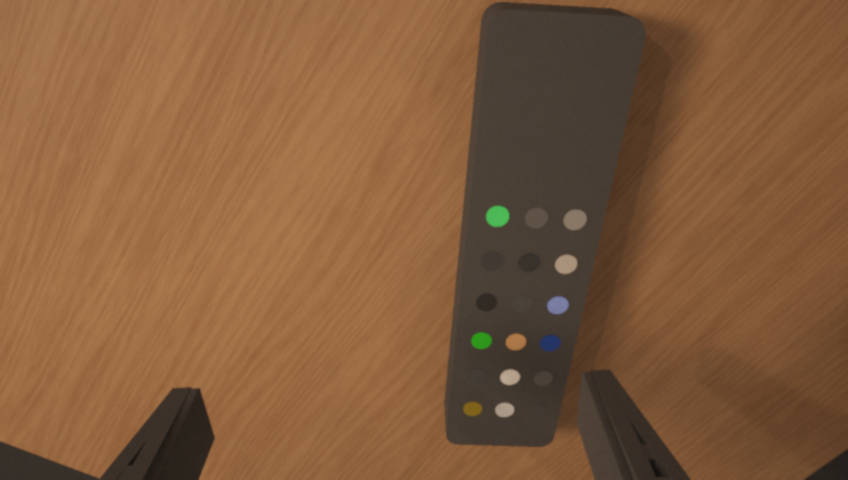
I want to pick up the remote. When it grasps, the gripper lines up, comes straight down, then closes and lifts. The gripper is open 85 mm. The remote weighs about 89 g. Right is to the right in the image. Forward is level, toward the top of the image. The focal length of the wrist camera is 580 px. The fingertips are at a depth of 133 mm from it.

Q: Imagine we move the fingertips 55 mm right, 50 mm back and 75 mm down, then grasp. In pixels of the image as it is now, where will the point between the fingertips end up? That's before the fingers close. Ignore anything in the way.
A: [546, 357]

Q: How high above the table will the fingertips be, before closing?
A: 2 mm

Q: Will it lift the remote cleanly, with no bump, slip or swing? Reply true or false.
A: true
